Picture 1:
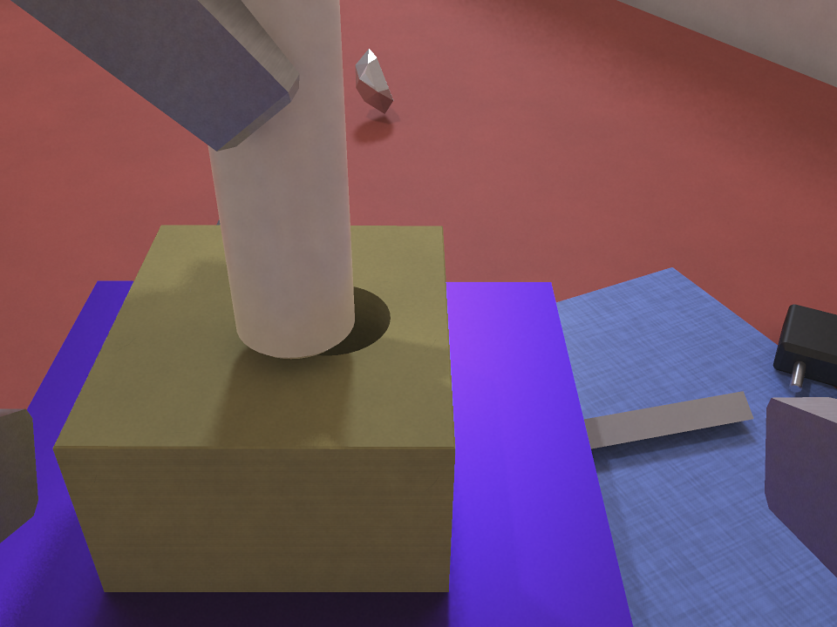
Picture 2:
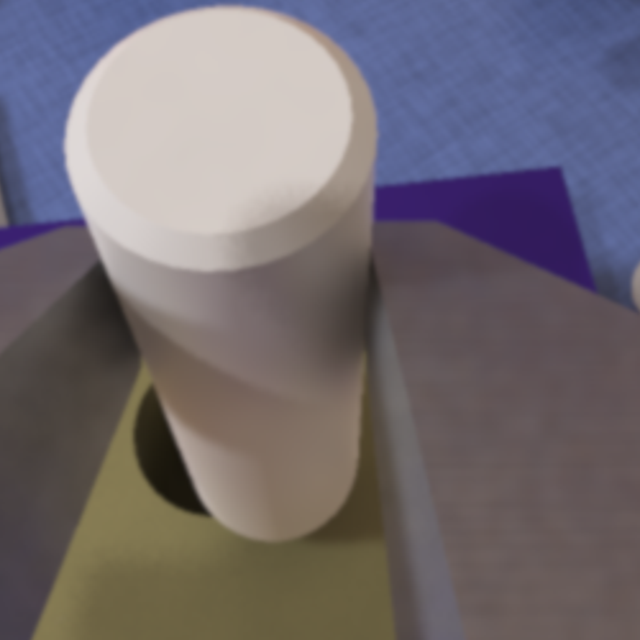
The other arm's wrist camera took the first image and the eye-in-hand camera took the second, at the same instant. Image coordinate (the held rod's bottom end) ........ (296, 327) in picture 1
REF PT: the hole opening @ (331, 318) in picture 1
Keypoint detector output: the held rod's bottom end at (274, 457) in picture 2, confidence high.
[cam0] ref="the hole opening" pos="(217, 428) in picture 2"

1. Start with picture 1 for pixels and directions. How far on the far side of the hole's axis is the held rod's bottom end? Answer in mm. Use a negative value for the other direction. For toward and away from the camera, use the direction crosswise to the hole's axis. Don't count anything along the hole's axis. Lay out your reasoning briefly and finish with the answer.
Picture 1: bottom at (296, 327), hole at (331, 318)
Picture 2: bottom at (274, 457), hole at (217, 428)
Let g be the gap along the axis, d the offset away from picture 1's camera, and s the offset to the right in picture 1
s ≈ -7.6 mm
In picture 1 it looks -1.5 mm out along the axis: 0.8 g + 0.6 d + 0.02 s = -1.5
In picture 2 it looks 7.0 mm across the axis (right is positive): -1.0 d + 0.07 s = 7.0
Solving: g = 4.0 mm, d = -7.5 mm
Answer: -7.5
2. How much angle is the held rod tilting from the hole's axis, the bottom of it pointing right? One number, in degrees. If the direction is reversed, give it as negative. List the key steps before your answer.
Bottom at (296, 327)
50 mm back along its center line: (273, 100)
If it were straight, that would be at (273, 100)
The difference has a component of 0.0 px right
At about 5.79 px/mm, that's 0.0 / 5.79 = 0.0 mm
Its rear end leans asin(0.0 / 50) = 0° that way
Answer: 0
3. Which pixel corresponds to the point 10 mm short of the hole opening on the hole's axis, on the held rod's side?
(328, 281)
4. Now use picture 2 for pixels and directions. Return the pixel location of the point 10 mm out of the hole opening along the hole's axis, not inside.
(211, 408)
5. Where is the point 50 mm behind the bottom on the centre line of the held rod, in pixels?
(253, 329)
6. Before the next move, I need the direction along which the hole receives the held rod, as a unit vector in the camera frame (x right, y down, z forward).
[0.04, 0.56, 0.83]
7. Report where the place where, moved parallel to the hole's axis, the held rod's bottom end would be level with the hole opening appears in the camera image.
(275, 464)
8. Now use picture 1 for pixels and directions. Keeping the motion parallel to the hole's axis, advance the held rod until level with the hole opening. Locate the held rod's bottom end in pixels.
(298, 342)
